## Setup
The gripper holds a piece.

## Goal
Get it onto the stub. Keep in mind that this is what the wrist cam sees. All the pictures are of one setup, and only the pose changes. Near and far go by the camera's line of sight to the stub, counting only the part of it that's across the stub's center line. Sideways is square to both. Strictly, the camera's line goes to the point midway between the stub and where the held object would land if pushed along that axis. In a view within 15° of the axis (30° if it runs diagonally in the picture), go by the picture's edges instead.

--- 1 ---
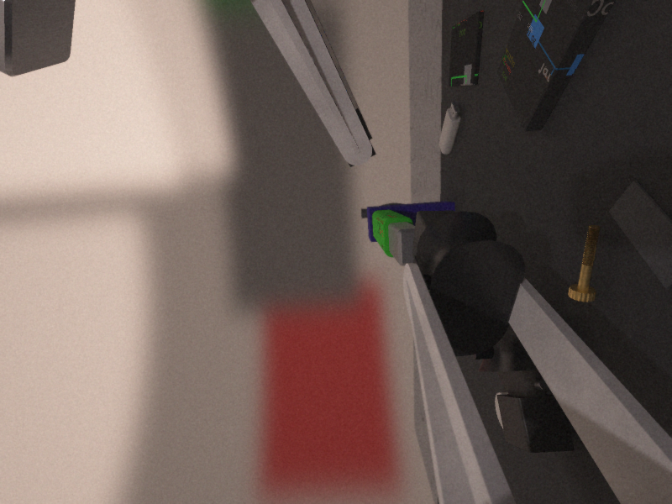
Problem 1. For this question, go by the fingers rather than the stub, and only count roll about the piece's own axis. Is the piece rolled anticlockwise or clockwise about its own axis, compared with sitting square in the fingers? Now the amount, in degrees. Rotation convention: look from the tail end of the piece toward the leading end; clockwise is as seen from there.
0.0°

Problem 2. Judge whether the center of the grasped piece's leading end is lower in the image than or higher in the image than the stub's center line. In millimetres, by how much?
Higher, 8.9 mm

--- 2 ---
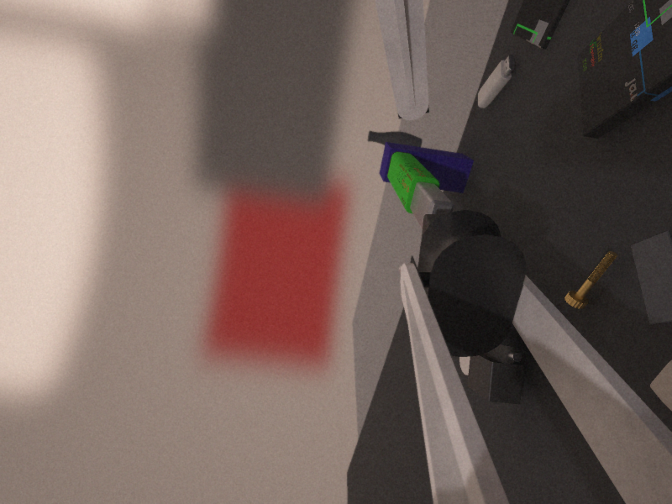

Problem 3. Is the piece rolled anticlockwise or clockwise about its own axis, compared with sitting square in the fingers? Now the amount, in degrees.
0.0°

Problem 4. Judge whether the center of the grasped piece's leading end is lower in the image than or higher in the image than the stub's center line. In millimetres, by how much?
Lower, 2.8 mm

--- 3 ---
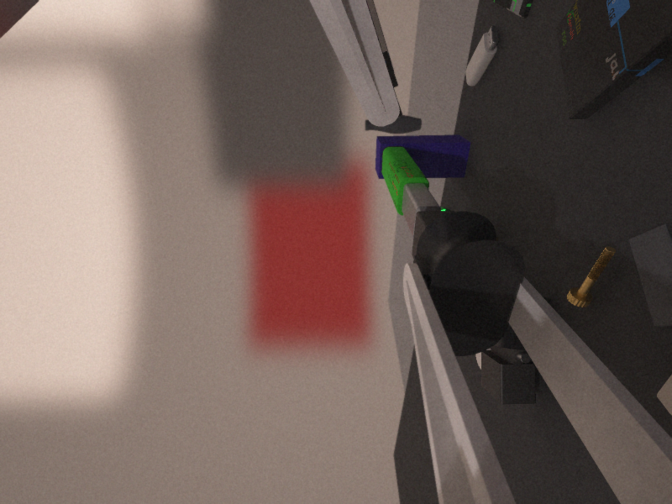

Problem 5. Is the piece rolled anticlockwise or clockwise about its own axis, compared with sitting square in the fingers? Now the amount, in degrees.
0.0°

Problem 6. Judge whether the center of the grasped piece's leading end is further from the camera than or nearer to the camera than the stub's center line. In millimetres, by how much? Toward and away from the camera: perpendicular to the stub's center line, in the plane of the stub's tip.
Nearer, 0.1 mm

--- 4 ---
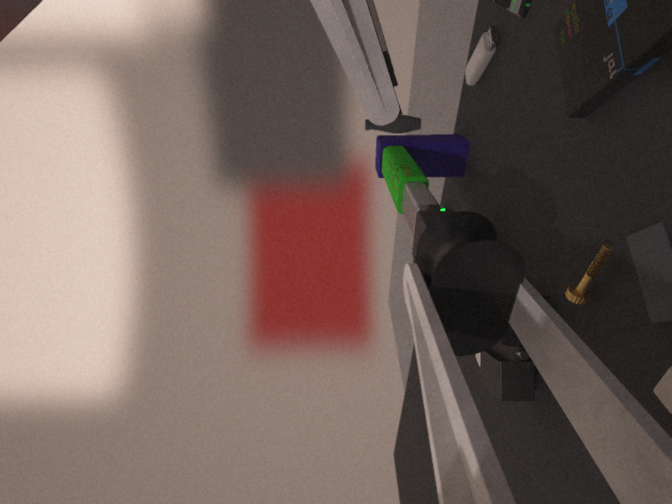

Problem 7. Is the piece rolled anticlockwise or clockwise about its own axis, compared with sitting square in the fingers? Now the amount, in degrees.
0.0°

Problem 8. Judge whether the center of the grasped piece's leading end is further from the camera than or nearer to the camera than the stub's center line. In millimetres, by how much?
0.0 mm

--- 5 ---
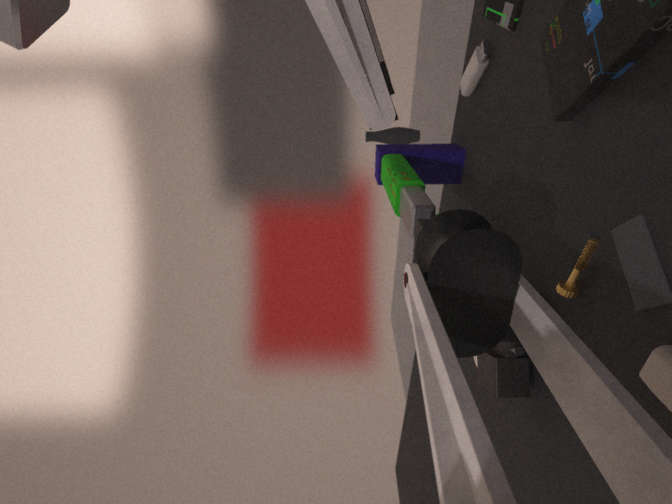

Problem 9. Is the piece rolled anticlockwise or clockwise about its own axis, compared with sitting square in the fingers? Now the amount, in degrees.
Clockwise, 0.1°

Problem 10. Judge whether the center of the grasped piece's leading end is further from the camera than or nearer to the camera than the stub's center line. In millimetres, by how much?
Further, 3.1 mm

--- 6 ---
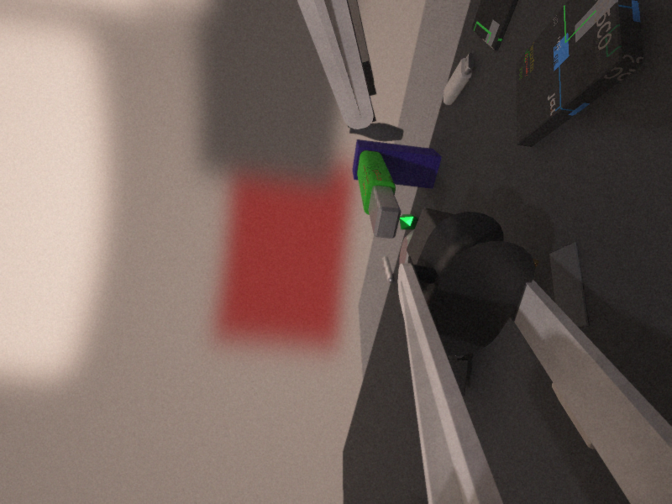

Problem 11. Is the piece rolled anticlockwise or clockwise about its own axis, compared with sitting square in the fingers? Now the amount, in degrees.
Clockwise, 14.8°

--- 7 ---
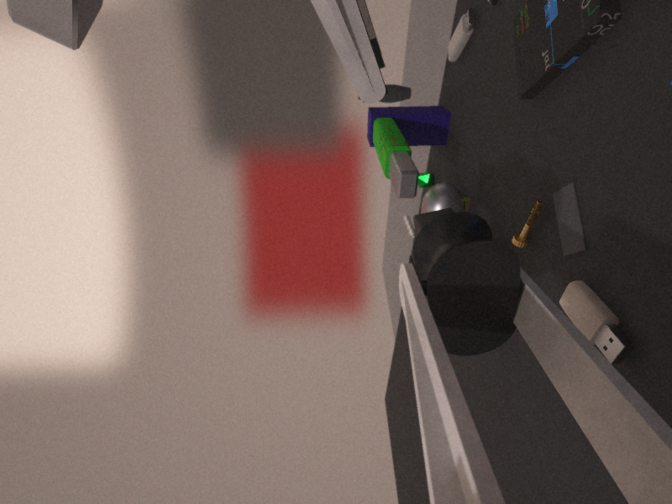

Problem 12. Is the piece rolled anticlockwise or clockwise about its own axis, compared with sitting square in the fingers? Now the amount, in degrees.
Anticlockwise, 12.3°

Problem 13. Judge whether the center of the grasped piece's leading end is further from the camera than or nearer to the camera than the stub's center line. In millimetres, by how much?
Nearer, 1.6 mm

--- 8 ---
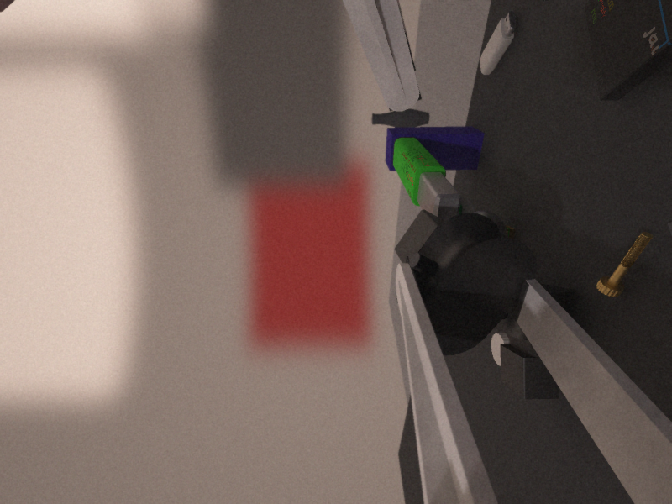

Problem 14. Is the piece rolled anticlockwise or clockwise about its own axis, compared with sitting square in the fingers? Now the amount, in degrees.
Clockwise, 30.7°

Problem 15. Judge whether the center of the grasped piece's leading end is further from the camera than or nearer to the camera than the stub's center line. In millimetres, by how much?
Further, 0.5 mm
